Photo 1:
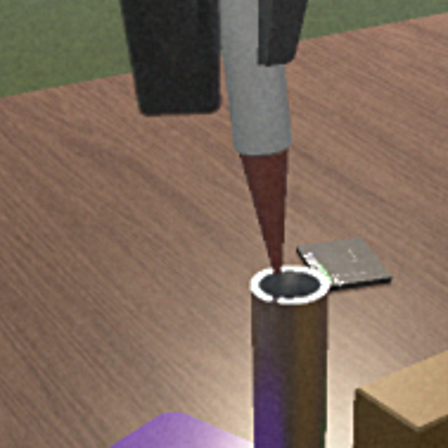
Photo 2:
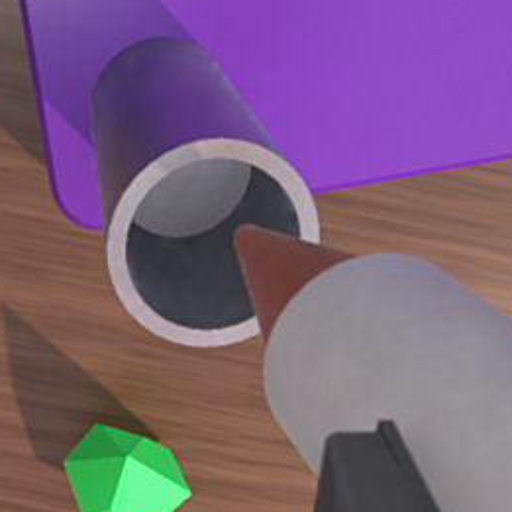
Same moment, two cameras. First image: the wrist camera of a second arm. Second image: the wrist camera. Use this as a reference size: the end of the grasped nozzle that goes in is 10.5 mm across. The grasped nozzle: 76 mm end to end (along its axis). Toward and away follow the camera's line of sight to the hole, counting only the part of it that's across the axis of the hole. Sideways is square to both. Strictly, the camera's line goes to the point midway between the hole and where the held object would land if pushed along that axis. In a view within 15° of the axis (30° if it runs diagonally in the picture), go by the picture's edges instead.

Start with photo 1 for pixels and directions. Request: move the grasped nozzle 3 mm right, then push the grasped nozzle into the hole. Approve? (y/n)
No. Tilt the grasped nozzle's tail end 6° right and 3° towards the camera, pivoting on its tip. Then make that move, and slide it straight in.
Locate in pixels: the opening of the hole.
(289, 284)
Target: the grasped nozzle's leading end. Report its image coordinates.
(277, 272)
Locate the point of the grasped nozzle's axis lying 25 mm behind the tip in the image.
(265, 161)
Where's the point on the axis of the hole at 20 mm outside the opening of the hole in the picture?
(289, 199)
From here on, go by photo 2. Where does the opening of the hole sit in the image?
(212, 247)
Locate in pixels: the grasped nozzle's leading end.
(246, 237)
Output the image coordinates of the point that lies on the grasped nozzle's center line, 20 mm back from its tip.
(322, 313)
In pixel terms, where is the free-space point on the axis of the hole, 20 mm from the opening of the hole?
(246, 333)
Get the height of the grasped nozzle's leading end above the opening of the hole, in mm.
3
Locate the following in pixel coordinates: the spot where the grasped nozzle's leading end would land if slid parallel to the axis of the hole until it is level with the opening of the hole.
(241, 228)
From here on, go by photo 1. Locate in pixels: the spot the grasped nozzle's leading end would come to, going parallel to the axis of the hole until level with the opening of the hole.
(277, 283)
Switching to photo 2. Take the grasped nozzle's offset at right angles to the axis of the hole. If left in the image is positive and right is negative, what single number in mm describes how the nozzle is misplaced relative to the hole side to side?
-3 mm
